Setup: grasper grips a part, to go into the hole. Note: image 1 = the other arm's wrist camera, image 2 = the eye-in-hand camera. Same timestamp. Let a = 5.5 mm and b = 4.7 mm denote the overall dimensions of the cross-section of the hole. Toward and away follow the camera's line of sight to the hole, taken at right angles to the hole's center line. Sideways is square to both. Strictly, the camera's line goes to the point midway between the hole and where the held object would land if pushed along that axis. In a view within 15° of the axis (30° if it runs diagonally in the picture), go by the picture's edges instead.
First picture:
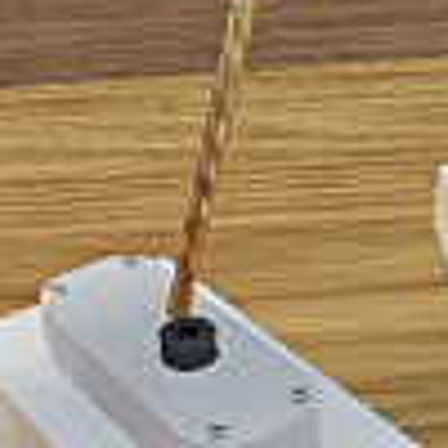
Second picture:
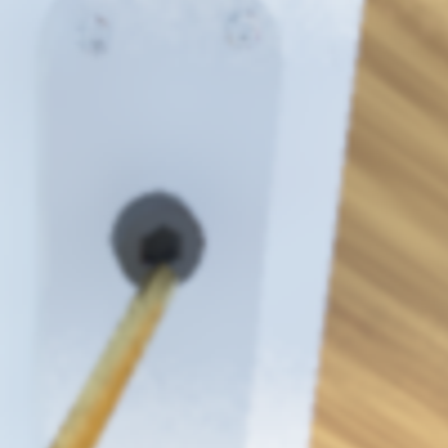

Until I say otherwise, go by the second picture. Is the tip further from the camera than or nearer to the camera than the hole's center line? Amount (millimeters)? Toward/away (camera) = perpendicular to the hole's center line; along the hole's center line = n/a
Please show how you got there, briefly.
The second picture: tip at (162, 280), hole at (161, 249)
The first picture: tip at (177, 316), hole at (187, 330)
Let g be the gap along the axis, d the offset away from the second picture's camera, and s the offset to the right in the second picture
s ≈ -1.7 mm
In the second picture it looks 3.2 mm out along the axis: 0.35 g + 0.94 d + 0.01 s = 3.2
In the first picture it looks 2.9 mm out along the axis: 0.84 g + 0.28 d - 0.47 s = 2.9
Solving: g = 1.6 mm, d = 2.8 mm
Answer: Further, 2.8 mm
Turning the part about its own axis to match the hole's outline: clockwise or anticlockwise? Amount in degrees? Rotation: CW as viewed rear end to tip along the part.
Unclear from this view: probably between 4° clockwise and 26° anticlockwise. A closer look or another angle would help.
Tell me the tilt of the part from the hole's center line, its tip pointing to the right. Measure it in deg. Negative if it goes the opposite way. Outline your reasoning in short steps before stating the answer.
Tip at (162, 280)
30 mm back along its center line: (105, 386)
If it were straight, that would be at (210, 371)
The difference has a component of 99.1 px to the left
At about 9.28 px/mm, that's 99.1 / 9.28 = 10.7 mm
Its rear end leans asin(10.7 / 30) = 21° that way, so its tip points to the right
Answer: 21
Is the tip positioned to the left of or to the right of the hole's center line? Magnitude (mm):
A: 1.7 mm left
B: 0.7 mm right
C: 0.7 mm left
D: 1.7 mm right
A
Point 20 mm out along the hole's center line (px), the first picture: (177, 238)
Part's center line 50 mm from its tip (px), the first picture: (232, 57)
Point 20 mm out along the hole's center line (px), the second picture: (192, 305)
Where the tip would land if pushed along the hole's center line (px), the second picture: (160, 276)
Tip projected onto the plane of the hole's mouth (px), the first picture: (177, 323)
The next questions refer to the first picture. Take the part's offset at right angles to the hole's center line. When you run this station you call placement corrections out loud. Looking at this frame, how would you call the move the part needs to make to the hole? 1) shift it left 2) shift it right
2
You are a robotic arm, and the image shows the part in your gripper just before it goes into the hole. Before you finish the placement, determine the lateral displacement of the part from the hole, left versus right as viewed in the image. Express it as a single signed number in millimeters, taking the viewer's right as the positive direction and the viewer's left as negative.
-1.6 mm
